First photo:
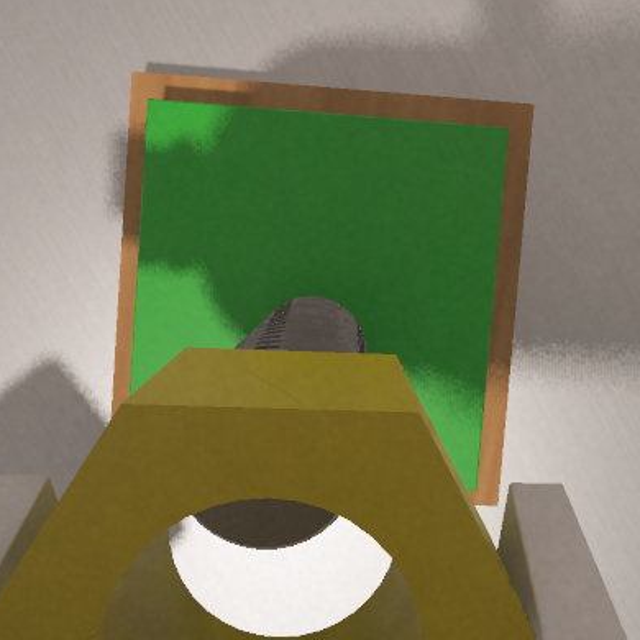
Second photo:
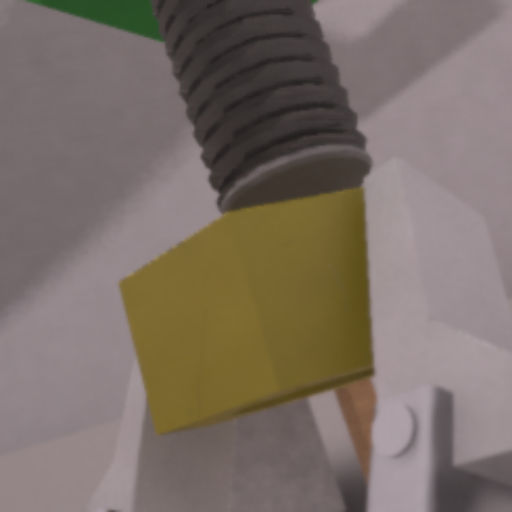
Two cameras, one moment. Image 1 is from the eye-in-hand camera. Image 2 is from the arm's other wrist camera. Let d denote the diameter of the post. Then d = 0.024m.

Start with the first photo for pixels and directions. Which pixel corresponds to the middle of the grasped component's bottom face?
(284, 526)
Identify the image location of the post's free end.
(264, 457)
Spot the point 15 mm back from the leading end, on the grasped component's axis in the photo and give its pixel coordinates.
(269, 612)
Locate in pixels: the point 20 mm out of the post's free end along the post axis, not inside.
(227, 544)
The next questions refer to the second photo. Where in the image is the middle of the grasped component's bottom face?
(276, 248)
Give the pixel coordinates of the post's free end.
(299, 195)
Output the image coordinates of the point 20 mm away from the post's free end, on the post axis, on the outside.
(346, 323)
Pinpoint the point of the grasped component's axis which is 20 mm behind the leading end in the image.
(318, 385)
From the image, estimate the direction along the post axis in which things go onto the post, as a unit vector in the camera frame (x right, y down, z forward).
[-0.32, -0.92, 0.24]
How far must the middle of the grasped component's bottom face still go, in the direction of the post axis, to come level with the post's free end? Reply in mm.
6.9 mm
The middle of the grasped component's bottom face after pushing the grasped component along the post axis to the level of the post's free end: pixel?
(261, 204)
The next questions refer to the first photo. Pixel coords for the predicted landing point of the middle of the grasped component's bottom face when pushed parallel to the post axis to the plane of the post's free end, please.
(292, 498)
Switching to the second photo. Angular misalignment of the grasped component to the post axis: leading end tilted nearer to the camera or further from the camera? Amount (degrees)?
nearer, 2°
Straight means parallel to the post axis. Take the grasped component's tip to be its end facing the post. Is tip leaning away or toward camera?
toward
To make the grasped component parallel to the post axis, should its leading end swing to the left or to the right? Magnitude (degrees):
left, 2°
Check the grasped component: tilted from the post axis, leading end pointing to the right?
yes
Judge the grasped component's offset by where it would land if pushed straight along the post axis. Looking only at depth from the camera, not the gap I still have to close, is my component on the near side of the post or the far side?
It's on the near side.
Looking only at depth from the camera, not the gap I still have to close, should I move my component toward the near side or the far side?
Toward the far side.
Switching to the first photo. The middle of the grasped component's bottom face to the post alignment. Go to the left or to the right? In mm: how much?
left, 4.7 mm
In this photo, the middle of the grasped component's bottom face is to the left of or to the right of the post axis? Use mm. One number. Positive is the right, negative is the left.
4.7
